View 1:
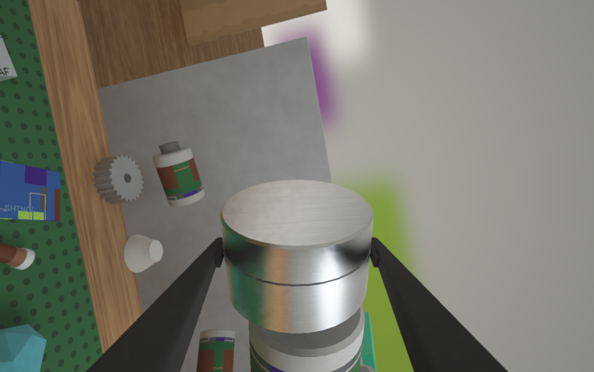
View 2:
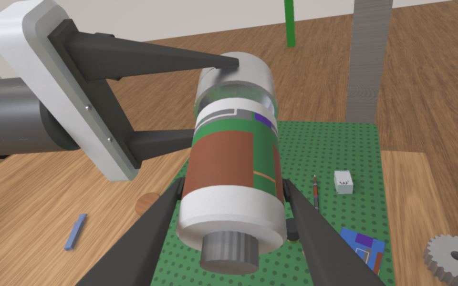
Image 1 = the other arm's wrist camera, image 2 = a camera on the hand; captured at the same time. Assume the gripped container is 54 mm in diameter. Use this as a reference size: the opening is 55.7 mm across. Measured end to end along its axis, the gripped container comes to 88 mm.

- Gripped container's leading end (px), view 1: [306, 305]
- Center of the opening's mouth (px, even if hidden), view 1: [297, 279]
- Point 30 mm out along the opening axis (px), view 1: [297, 330]
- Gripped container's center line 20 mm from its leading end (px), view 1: [305, 339]
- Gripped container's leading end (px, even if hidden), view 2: [236, 126]
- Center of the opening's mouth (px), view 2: [235, 115]
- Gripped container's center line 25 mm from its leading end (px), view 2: [234, 156]
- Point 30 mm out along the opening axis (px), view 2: [235, 146]
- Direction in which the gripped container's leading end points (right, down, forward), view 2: [0.06, -0.77, 0.64]
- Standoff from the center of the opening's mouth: 15.8 mm
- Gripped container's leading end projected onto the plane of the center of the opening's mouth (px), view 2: [236, 110]
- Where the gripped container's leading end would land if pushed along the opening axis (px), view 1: [306, 278]
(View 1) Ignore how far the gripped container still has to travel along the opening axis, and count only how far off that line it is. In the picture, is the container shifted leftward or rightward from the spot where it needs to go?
It's shifted rightward.
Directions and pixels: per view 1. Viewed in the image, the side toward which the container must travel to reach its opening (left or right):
Left
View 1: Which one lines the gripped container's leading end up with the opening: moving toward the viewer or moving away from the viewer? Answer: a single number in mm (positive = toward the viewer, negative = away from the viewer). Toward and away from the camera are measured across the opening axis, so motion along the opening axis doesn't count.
0.9
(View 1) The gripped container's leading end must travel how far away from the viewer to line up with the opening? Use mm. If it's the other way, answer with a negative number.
-0.9
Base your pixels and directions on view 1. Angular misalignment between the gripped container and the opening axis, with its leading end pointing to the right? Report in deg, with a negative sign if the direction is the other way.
1.0
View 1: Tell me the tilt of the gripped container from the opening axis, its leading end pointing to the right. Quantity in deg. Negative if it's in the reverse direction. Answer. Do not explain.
1.0
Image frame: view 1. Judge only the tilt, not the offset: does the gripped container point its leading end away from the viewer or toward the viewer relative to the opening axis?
Away
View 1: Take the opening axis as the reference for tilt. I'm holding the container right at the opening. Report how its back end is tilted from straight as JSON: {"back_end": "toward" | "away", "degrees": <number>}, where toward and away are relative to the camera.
{"back_end": "toward", "degrees": 2.0}
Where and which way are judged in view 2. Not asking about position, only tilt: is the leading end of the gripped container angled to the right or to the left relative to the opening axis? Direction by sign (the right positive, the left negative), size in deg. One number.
1.9
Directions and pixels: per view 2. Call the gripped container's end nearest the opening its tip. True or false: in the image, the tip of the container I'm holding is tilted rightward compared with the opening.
True
